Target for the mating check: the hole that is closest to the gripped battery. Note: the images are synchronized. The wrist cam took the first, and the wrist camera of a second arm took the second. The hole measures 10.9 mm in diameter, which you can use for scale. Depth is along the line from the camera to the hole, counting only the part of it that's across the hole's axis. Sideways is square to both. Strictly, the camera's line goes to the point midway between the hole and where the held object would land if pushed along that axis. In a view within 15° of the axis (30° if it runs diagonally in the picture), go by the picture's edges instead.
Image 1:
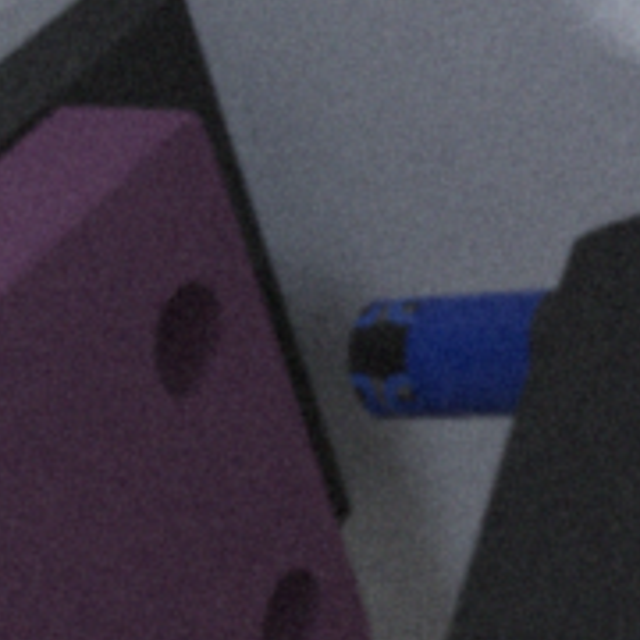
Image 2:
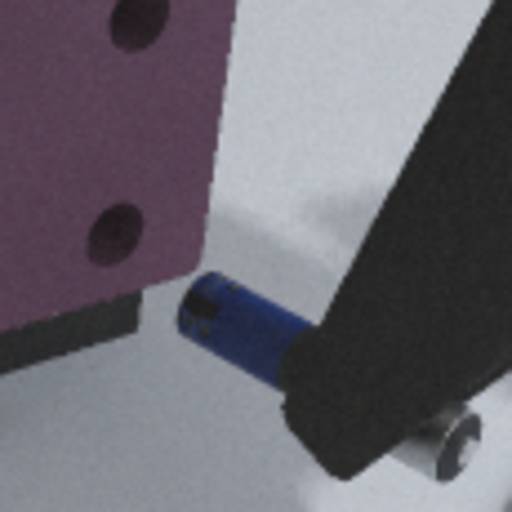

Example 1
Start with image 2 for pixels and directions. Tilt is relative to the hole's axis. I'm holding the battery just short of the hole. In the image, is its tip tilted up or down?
Down

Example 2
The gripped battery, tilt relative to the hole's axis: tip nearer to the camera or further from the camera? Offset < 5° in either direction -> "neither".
nearer

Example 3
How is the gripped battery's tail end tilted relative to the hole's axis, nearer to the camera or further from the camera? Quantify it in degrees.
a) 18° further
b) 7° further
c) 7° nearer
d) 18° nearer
b
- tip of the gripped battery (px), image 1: [382, 359]
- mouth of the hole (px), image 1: [190, 340]
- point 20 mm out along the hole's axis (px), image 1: [375, 362]
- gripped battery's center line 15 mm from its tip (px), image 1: [527, 353]
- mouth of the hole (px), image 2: [115, 235]
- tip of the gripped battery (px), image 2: [199, 303]
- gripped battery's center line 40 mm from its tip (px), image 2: [434, 434]
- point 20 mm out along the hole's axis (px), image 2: [200, 297]
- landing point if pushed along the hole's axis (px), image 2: [113, 240]
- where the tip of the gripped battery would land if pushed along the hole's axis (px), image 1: [196, 336]
